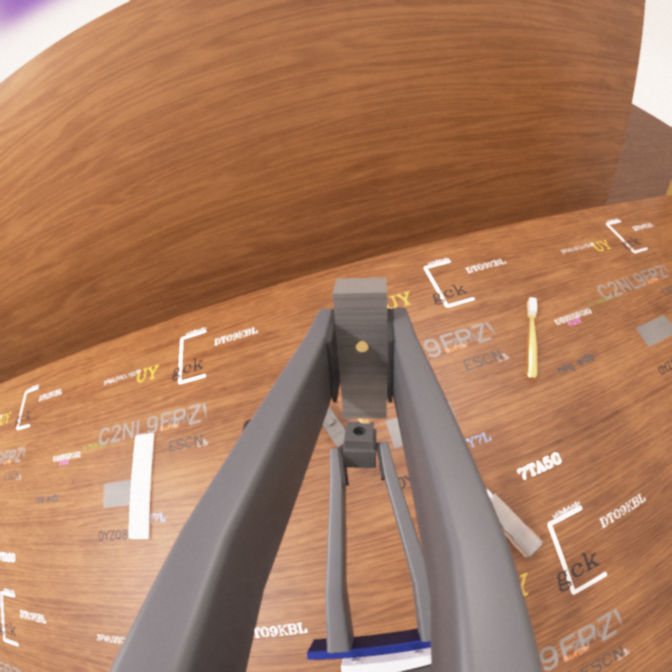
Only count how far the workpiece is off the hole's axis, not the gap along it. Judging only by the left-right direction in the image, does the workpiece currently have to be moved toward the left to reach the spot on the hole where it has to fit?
Yes

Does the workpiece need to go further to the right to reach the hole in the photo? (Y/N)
N

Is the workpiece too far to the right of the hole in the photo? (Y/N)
Y

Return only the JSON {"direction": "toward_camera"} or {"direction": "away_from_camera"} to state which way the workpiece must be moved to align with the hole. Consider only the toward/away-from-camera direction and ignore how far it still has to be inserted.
{"direction": "away_from_camera"}
